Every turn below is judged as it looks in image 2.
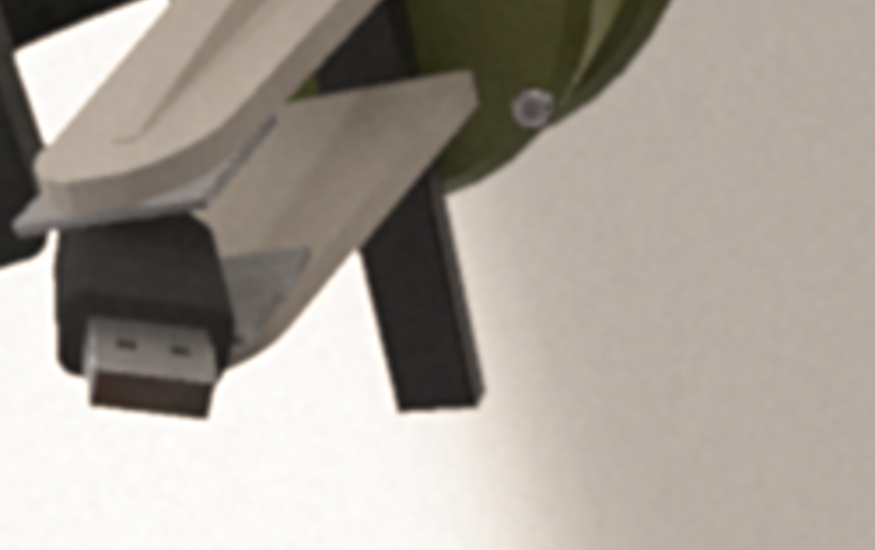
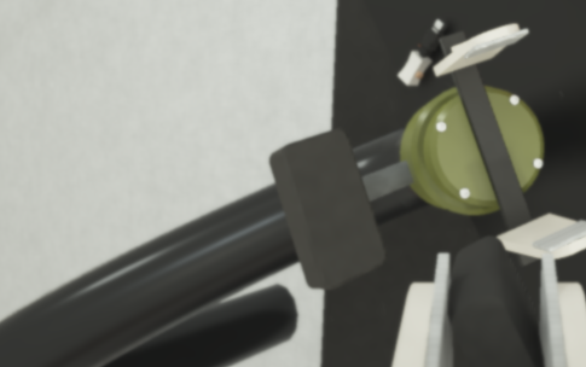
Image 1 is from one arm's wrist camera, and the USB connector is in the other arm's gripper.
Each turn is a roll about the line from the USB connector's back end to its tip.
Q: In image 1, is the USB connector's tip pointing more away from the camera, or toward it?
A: toward
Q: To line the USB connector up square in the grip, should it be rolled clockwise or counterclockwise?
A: clockwise
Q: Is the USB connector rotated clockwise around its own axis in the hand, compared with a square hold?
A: no
